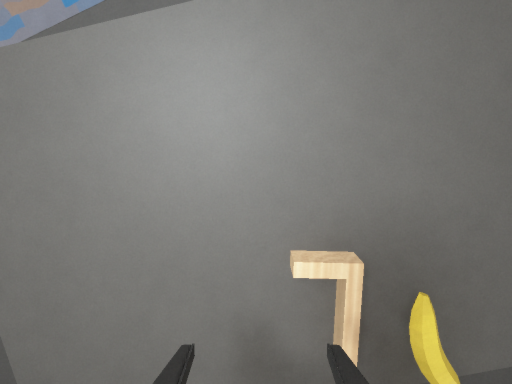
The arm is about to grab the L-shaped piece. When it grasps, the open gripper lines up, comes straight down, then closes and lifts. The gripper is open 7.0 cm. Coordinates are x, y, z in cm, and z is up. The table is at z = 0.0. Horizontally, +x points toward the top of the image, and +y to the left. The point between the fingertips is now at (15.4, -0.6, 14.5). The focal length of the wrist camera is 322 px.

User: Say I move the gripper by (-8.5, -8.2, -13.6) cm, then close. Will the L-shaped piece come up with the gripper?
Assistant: Yes

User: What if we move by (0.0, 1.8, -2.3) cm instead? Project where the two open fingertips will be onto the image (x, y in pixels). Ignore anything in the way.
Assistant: (172, 325) and (288, 325)

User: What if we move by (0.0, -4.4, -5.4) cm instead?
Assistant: (273, 301) and (374, 301)
